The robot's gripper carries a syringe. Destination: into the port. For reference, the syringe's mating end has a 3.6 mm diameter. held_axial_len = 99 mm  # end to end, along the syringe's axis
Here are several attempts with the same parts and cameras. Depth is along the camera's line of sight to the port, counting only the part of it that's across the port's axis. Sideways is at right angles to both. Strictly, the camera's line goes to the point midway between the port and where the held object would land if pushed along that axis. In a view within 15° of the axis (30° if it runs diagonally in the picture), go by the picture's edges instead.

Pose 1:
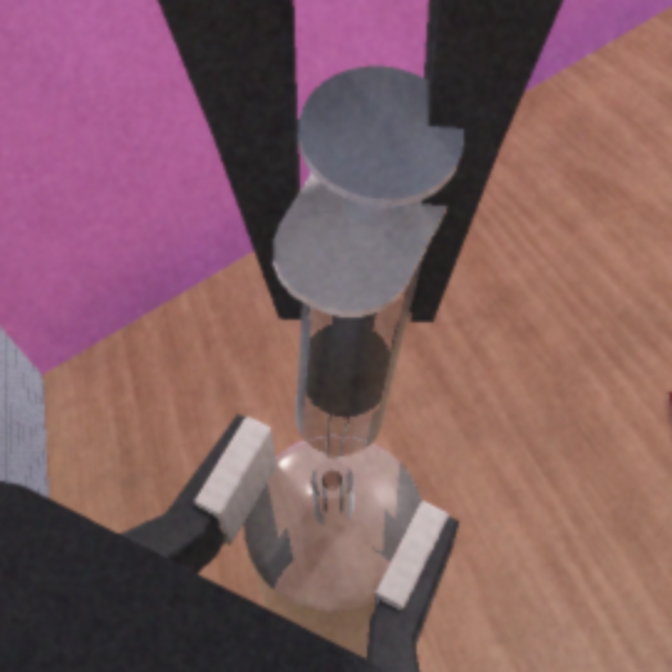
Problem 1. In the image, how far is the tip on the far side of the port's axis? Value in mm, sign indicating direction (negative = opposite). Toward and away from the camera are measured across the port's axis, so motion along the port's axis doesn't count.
2.6
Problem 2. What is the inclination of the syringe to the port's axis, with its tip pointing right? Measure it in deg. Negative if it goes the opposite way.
-4
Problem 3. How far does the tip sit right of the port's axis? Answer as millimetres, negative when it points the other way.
0.6
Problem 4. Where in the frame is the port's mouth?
(332,480)
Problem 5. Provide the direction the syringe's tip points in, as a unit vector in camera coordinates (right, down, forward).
[-0.11, 0.50, 0.86]
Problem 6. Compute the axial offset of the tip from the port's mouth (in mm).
7.5 mm

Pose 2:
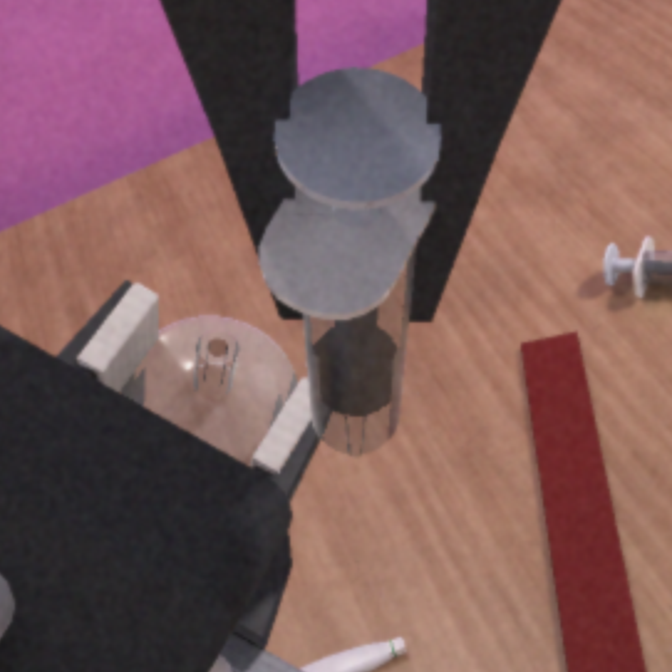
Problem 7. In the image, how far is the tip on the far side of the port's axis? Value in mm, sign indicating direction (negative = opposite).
-14.9
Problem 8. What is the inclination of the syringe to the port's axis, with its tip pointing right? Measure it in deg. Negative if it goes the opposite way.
9
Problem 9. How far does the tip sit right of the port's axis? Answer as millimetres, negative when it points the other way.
30.4
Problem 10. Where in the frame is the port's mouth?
(217,347)
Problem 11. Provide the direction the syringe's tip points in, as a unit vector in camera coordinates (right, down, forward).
[-0.04, 0.49, 0.87]
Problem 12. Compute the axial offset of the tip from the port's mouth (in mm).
4.3 mm

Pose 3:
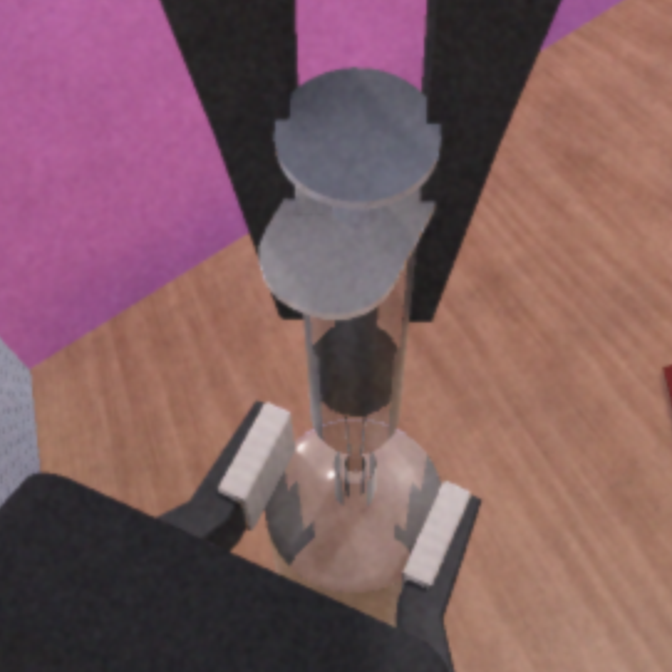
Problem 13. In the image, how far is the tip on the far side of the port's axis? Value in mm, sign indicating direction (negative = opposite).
0.0
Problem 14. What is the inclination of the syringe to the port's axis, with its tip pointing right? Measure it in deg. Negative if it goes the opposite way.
0
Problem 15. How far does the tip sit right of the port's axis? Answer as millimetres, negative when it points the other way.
0.0
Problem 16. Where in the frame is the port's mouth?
(355,462)
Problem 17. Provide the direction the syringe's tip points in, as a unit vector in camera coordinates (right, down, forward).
[-0.04, 0.49, 0.87]
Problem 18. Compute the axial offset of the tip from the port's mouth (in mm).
6.6 mm

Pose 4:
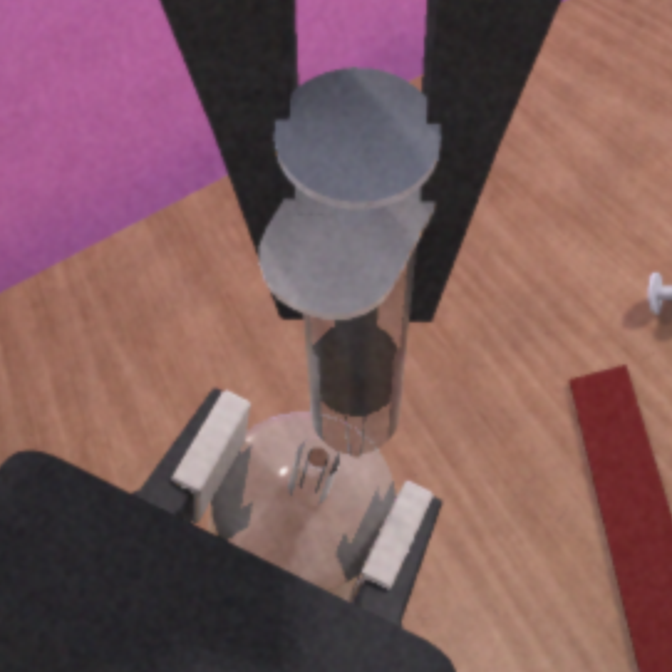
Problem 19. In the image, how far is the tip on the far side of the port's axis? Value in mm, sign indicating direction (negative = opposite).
3.5
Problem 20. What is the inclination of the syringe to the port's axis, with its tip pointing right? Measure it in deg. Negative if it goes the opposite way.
7
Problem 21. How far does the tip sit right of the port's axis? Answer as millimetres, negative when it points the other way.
6.1
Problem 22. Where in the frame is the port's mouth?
(318,457)
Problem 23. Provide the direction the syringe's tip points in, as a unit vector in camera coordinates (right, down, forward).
[-0.04, 0.49, 0.87]
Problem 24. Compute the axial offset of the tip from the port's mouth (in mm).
0.5 mm

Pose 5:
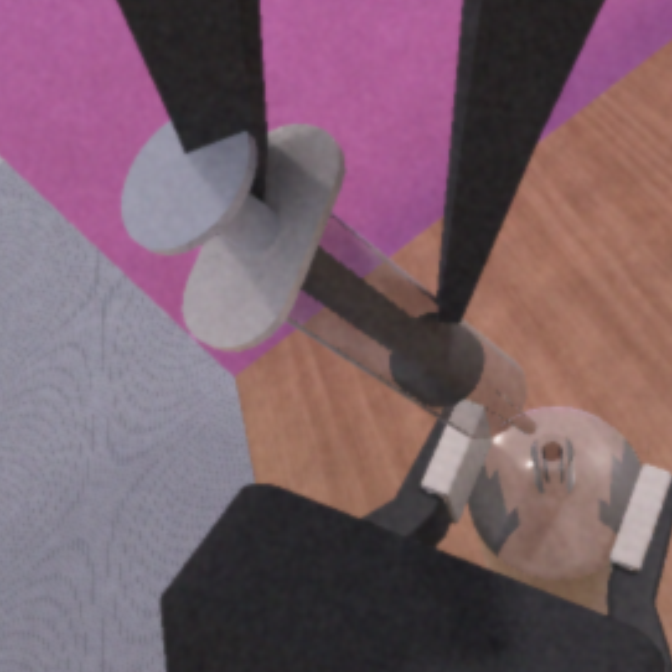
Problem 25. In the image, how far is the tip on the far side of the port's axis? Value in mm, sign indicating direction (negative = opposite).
0.0
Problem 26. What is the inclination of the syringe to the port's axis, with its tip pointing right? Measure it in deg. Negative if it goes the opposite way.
21
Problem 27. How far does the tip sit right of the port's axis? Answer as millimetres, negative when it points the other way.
-3.7
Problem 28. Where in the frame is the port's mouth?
(552,451)
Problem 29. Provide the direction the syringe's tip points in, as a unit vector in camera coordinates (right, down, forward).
[0.48, 0.40, 0.78]
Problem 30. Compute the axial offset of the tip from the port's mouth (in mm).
14.3 mm

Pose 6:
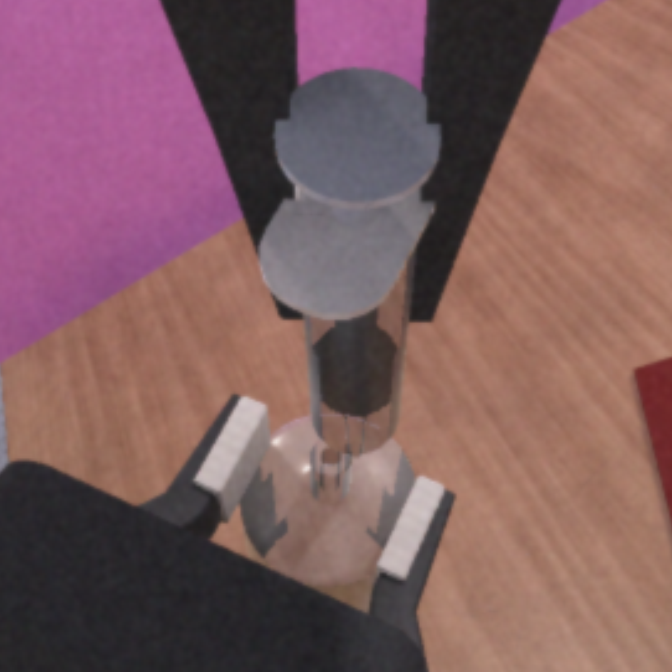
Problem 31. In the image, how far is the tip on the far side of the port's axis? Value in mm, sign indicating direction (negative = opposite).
-1.6
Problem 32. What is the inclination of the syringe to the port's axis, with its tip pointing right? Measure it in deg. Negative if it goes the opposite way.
2
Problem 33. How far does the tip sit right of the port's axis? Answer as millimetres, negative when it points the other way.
4.5
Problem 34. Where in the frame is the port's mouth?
(331,456)
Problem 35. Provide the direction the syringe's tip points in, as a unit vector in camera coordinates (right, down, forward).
[-0.04, 0.49, 0.87]
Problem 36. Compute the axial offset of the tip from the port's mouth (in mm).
7.9 mm

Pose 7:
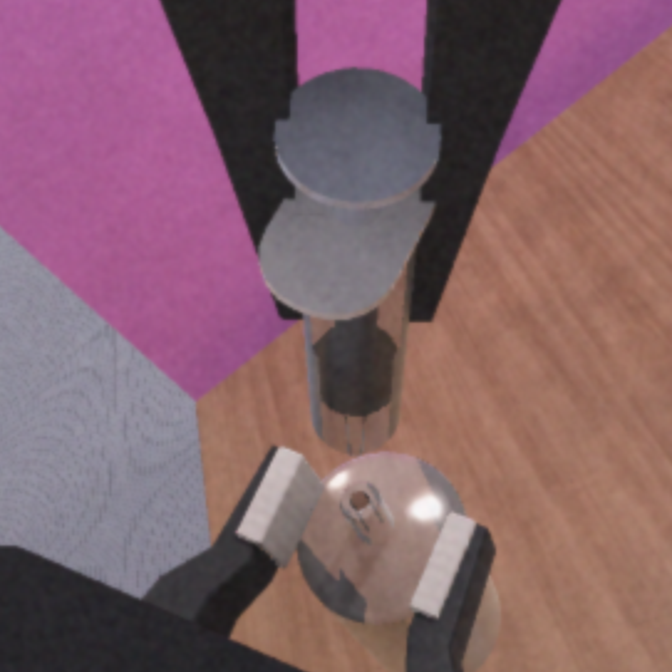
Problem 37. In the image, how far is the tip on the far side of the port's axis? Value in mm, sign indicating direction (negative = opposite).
2.2
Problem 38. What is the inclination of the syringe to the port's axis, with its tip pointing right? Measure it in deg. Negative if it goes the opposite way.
-10
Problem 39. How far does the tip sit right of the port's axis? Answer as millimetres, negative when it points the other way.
4.2
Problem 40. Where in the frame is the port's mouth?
(359,500)
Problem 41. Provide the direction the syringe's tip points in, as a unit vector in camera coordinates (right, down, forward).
[-0.04, 0.49, 0.87]
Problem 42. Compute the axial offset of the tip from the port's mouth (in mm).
16.9 mm

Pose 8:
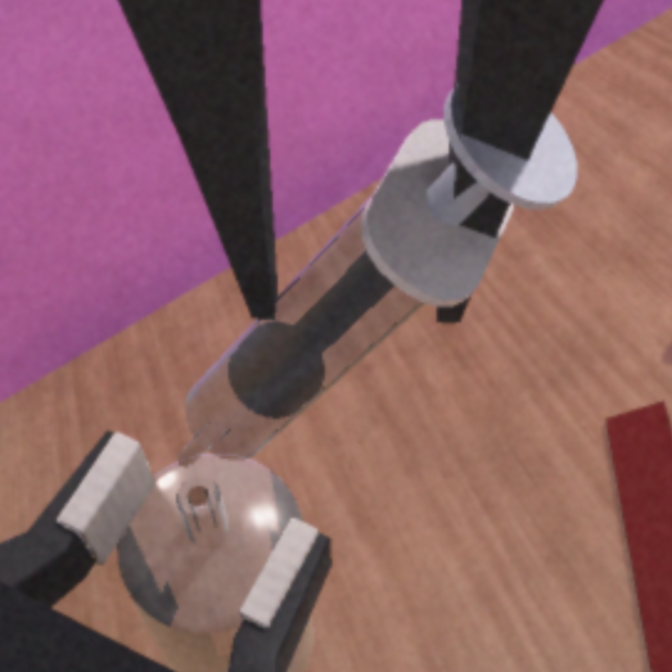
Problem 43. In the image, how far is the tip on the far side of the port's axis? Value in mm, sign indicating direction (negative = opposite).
2.4
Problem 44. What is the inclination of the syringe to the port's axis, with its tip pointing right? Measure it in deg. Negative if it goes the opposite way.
-29
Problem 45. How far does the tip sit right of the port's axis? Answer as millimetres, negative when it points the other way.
-0.4
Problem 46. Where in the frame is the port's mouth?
(198,495)
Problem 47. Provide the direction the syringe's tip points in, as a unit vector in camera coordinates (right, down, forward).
[-0.53, 0.50, 0.68]
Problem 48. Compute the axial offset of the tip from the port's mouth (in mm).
12.1 mm
